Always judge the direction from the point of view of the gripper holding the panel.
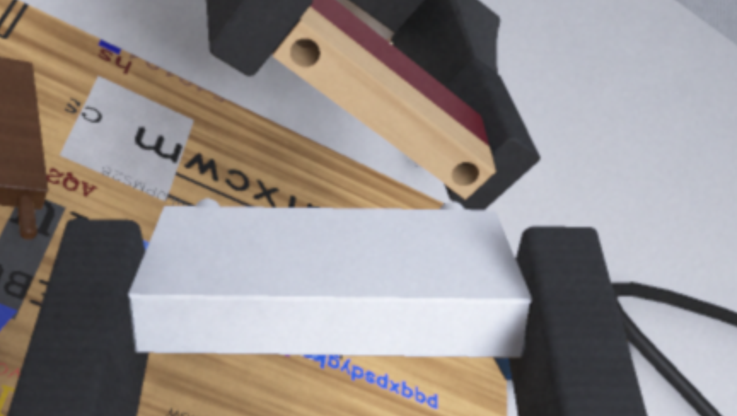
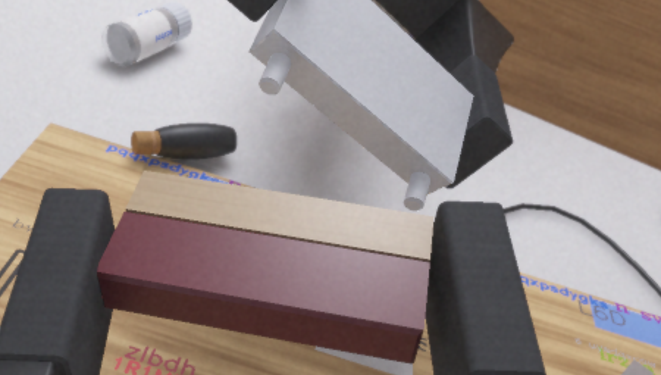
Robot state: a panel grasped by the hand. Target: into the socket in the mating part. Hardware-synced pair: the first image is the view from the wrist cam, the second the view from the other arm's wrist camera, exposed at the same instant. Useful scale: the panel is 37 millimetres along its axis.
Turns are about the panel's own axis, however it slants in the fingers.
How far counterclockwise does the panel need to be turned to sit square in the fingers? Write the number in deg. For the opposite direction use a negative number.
0

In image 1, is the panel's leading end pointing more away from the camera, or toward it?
Away
